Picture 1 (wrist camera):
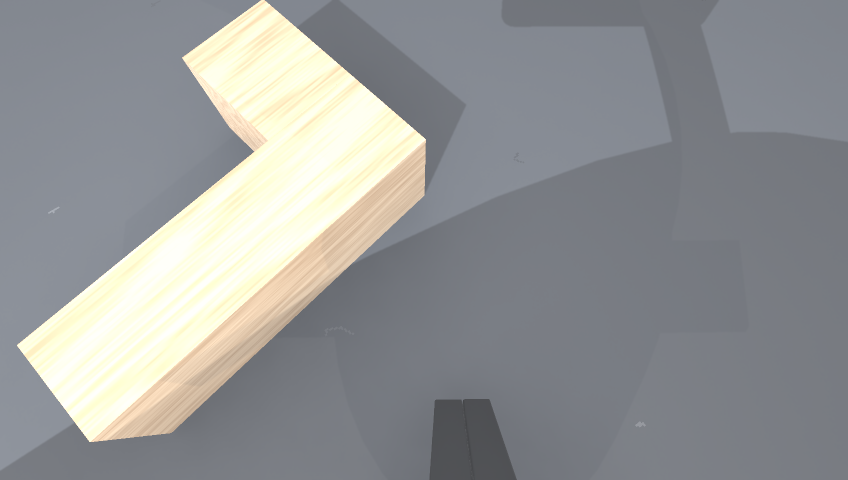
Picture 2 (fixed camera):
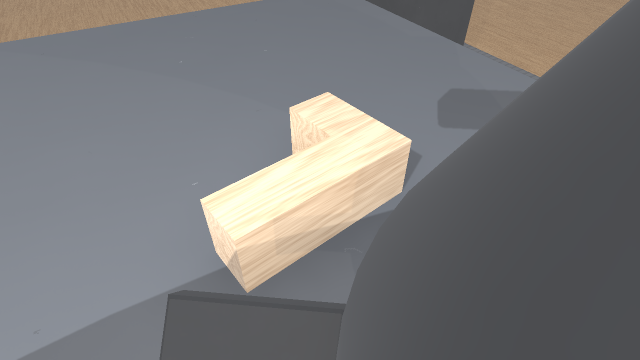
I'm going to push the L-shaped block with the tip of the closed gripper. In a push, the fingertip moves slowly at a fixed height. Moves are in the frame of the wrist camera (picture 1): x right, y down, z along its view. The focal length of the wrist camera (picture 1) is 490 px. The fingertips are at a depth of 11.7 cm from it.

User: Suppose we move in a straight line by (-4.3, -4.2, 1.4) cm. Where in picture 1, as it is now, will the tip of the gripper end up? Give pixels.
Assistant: (295, 245)

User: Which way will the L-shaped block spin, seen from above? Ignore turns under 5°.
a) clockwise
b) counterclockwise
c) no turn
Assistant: c
